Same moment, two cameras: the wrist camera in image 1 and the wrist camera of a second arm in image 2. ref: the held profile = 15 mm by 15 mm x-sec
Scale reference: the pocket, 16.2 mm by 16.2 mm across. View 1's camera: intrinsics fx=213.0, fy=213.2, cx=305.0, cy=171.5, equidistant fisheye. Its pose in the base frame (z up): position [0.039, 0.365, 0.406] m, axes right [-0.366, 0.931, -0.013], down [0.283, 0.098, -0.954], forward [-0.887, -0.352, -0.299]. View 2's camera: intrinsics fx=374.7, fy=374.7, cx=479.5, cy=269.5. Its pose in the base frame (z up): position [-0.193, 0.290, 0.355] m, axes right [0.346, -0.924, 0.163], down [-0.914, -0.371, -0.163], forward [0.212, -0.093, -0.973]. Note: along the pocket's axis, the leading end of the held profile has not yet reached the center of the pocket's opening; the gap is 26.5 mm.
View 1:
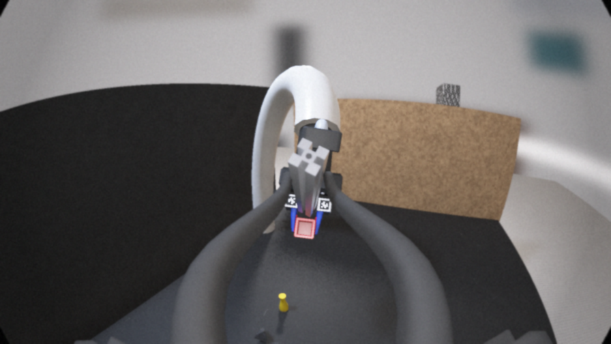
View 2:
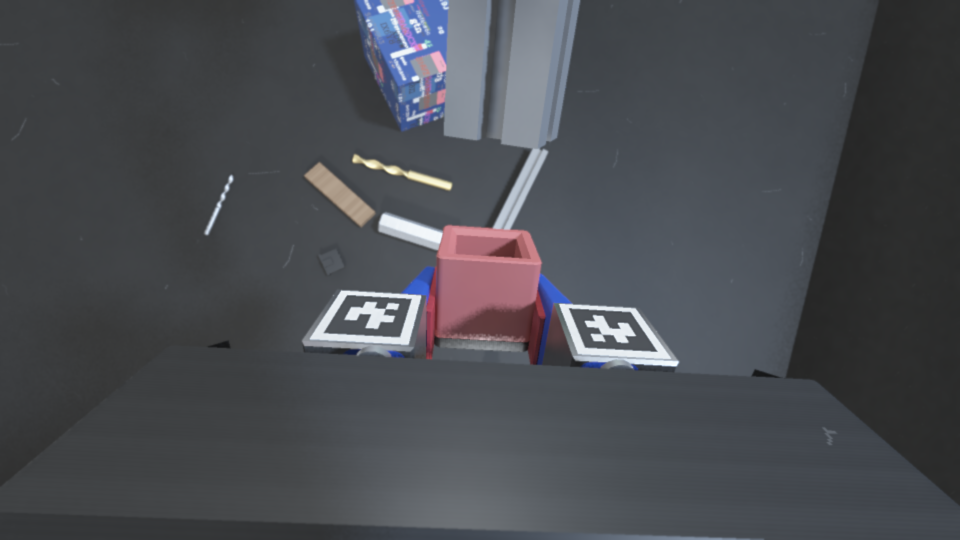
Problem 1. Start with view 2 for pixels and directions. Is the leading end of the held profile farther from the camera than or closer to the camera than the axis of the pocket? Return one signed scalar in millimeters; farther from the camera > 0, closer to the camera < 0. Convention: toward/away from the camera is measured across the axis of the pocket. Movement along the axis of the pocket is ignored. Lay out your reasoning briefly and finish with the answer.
Leading end at [504, 136], pocket at [488, 242]
Gap along the axis ≈ 26.5 mm
Pushed straight in, it lands at [490, 279]
Its miss has a component of 36.9 px closer to the camera
Scale that way ≈ 1.69 px/mm
Offset = 36.9 / 1.69 = 21.8 mm
Answer: -21.8
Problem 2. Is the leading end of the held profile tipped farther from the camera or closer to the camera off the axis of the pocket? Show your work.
If it were straight, the held profile would be seen about 86° from end-on
It's seen about 82° from end-on
Its back end leans 86 - 82 = 4° closer to the camera, so its leading end points farther from the camera
Answer: Farther
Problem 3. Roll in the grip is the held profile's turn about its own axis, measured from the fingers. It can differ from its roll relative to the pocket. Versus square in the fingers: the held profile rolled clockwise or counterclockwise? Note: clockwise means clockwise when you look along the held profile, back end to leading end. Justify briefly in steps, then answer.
Across its leading end, its midline runs from [462, 130] to [548, 142]
Square in the fingers, that would run from [459, 133] to [547, 139]
So it's rolled about 29° clockwise
Answer: Clockwise
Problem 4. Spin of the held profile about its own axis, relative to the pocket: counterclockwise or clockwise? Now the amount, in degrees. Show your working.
Across its leading end, its midline runs from [462, 130] to [548, 142]
Matched to the pocket, that would run from [459, 132] to [548, 140]
So it's rolled about 21° clockwise
Answer: Clockwise, 21°
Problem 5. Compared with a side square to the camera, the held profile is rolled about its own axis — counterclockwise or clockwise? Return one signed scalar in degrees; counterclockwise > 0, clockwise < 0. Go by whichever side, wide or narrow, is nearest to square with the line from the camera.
-17
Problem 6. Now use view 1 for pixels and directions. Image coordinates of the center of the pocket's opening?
[304, 228]
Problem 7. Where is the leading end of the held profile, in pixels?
[307, 208]
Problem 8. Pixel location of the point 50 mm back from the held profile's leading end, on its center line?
[307, 198]
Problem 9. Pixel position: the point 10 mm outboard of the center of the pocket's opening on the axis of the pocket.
[304, 228]
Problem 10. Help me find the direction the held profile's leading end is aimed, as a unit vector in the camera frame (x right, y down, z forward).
[0.00, 0.34, 0.94]
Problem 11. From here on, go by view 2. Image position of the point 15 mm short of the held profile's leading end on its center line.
[515, 30]
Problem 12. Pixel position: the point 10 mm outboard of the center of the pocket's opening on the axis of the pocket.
[491, 202]
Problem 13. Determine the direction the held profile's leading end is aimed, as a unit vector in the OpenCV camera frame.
[-0.08, 0.88, 0.46]
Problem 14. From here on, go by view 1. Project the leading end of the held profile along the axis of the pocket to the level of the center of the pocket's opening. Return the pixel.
[307, 210]
